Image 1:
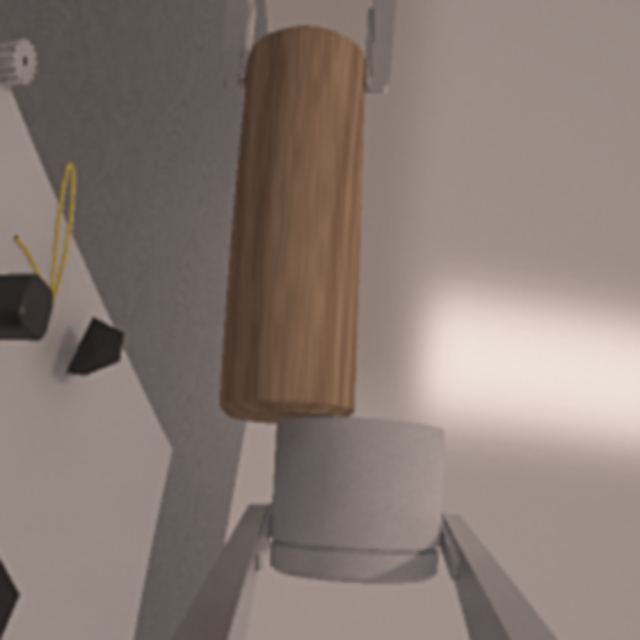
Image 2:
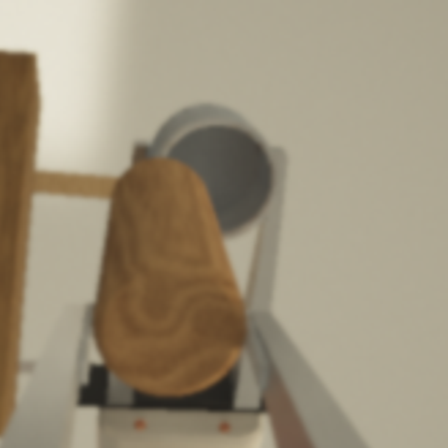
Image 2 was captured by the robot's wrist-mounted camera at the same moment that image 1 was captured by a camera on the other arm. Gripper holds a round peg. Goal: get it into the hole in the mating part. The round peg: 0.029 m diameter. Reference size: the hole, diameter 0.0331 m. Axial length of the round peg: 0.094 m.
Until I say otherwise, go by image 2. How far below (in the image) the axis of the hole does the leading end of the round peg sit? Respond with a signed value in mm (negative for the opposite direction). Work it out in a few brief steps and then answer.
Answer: Tip at (159, 204), hole at (216, 180)
Gap along the axis ≈ 0.3 mm
Pushed straight in, it lands at (159, 203)
Its miss has a component of 24.2 px toward the bottom of the picture
Scale that way ≈ 3.27 px/mm
Offset = 24.2 / 3.27 = 7.4 mm
Final answer: +7.4
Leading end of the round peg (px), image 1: (286, 418)
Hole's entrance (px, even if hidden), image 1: (360, 427)
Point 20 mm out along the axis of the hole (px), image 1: (364, 341)
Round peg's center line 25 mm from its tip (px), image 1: (292, 306)
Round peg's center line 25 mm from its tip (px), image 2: (161, 227)
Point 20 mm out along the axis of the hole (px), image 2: (223, 196)
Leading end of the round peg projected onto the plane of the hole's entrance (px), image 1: (286, 419)
